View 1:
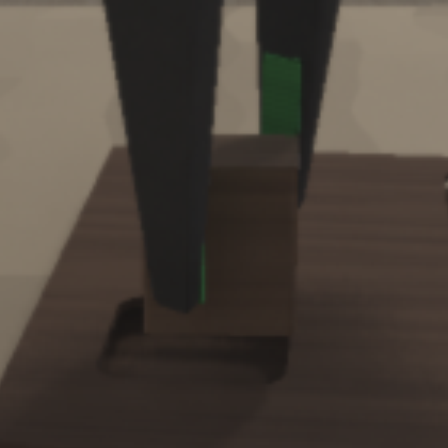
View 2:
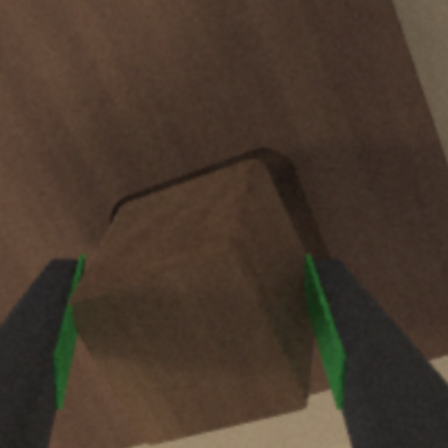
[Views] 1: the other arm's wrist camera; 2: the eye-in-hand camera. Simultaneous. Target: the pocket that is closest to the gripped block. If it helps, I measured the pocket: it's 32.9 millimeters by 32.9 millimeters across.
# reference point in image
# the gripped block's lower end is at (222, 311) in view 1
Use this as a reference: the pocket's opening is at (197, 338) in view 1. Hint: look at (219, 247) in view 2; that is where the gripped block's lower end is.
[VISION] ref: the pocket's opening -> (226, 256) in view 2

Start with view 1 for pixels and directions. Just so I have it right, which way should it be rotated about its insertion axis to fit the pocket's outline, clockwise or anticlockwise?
Clockwise
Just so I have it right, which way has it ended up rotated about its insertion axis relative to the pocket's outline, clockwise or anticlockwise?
Anticlockwise
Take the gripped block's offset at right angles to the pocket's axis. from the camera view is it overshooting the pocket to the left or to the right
to the right
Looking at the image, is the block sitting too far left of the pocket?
No
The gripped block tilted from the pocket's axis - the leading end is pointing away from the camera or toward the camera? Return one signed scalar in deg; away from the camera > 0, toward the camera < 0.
-7
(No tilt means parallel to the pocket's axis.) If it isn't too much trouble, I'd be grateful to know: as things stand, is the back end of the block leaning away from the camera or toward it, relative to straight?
Away
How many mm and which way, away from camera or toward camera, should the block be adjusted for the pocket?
1.3 mm away from the camera.
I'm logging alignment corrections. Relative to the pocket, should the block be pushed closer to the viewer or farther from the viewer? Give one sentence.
It should be pushed farther from the viewer.
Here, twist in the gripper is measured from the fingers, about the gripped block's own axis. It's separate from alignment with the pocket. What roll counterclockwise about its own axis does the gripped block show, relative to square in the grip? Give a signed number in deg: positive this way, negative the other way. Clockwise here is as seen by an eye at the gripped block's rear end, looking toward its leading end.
26
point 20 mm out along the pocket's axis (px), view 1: (197, 234)
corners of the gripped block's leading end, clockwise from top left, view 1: (157, 288), (296, 290), (295, 337), (142, 334)
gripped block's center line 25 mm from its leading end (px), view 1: (222, 173)
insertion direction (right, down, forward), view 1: [0.01, 0.89, 0.45]
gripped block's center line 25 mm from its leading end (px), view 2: (191, 338)
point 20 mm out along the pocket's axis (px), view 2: (220, 317)
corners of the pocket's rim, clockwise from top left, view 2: (100, 205), (282, 138), (350, 305), (176, 360)
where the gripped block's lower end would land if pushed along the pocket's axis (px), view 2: (221, 232)
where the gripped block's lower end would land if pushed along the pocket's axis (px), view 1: (222, 341)
